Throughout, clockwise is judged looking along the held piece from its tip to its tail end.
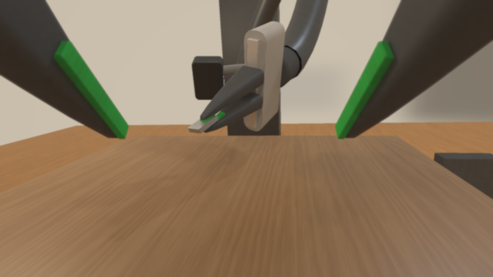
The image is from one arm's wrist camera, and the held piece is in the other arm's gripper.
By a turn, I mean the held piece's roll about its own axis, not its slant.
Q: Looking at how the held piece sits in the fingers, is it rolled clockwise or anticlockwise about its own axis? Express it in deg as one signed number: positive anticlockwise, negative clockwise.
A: 13
